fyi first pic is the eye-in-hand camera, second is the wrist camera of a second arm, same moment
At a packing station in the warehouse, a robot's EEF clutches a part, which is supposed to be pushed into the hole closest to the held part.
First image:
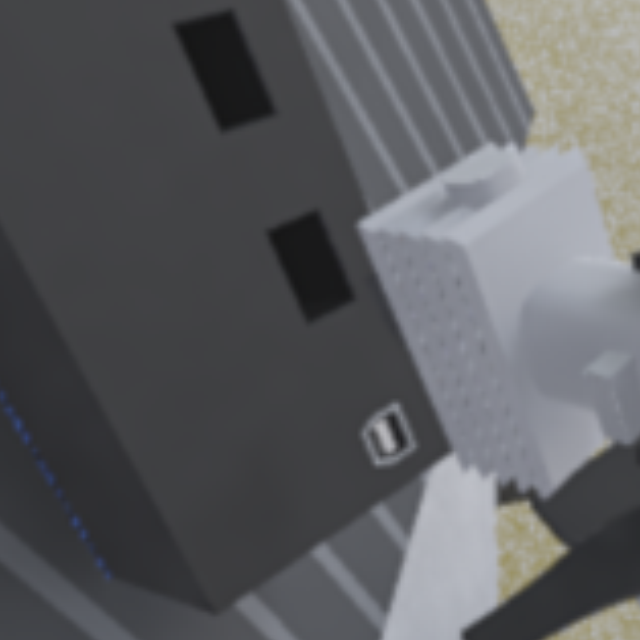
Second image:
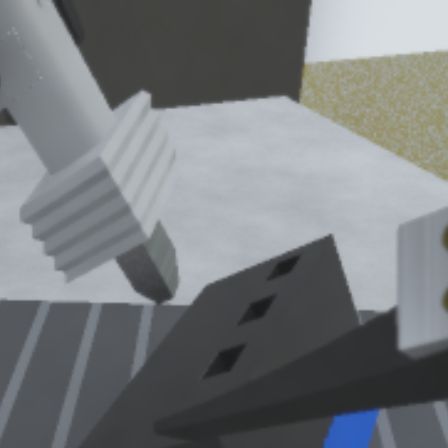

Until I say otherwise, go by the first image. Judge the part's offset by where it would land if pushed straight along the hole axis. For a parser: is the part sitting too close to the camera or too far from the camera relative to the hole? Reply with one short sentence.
It is too close to the camera.

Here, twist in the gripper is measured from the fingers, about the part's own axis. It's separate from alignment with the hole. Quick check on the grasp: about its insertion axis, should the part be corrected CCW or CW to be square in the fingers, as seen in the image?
CW

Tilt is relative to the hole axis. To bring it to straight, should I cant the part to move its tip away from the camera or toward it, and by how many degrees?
Tip away from the camera, 3.2°

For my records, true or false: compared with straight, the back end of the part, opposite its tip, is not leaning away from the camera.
False

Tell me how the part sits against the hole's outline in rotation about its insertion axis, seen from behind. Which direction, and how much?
Counterclockwise, 6.3 degrees

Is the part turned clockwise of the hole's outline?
No.

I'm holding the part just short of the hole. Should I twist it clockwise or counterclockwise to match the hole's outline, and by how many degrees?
Clockwise, 6.3 degrees.

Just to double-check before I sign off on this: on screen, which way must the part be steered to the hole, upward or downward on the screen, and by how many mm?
Upward, 5 mm

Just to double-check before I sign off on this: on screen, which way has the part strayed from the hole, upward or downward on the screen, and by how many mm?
Downward, 5 mm

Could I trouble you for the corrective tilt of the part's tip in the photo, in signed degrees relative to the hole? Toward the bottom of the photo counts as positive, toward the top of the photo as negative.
+8.4°

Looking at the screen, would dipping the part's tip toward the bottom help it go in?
Yes
